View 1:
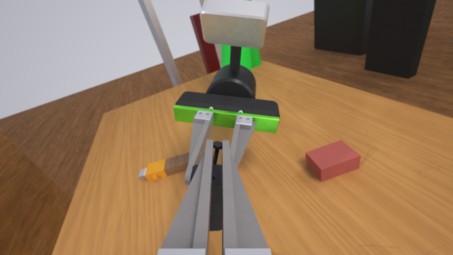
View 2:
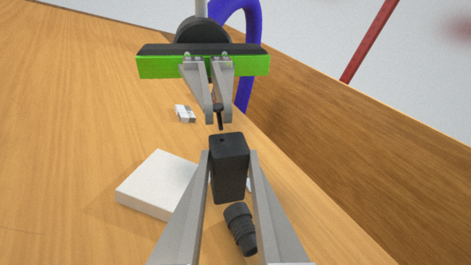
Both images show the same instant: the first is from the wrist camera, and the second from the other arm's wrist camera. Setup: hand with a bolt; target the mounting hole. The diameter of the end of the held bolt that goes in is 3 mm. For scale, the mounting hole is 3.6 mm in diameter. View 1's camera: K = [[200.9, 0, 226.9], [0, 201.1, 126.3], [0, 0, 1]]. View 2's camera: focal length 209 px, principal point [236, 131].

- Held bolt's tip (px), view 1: [214, 164]
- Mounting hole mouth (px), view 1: [212, 178]
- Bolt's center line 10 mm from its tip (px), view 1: [216, 152]
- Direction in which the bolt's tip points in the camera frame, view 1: [-0.18, 0.88, 0.45]
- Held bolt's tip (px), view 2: [221, 129]
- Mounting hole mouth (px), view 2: [222, 139]
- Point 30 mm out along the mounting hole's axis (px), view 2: [222, 100]
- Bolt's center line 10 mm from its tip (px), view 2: [219, 116]
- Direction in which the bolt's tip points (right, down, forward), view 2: [0.08, 0.76, 0.64]
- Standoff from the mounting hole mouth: 11.0 mm
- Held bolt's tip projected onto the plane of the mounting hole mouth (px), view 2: [221, 142]
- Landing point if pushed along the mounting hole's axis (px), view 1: [214, 176]
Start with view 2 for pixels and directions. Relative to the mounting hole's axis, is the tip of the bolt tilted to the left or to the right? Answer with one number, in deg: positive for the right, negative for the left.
7.5
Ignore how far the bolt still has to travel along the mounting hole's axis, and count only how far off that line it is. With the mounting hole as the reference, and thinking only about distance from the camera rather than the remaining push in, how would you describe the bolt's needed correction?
Further from the camera
